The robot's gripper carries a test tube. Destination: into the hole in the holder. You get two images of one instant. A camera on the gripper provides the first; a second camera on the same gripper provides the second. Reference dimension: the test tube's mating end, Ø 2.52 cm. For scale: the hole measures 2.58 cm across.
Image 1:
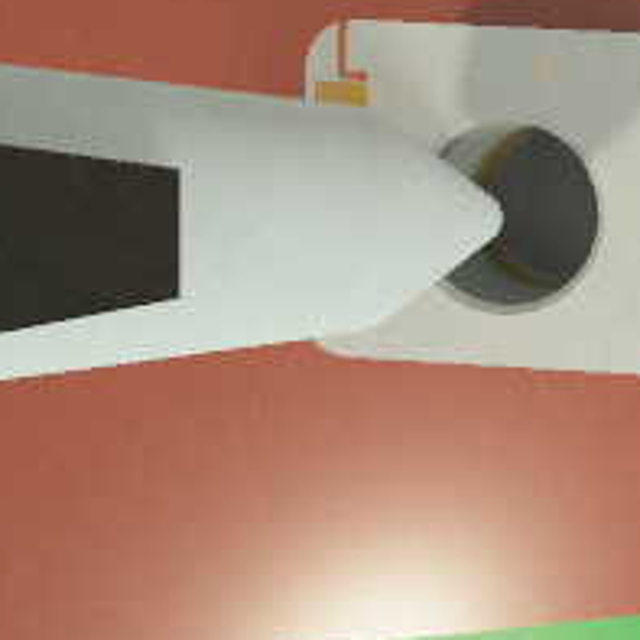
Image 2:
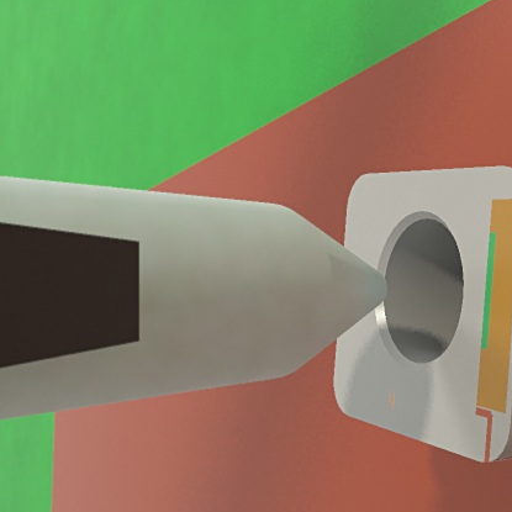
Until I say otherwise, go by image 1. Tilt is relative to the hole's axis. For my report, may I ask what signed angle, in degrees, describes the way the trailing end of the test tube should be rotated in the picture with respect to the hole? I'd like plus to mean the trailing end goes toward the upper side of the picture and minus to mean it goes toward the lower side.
-6°
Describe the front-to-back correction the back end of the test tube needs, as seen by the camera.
Leaning toward the camera
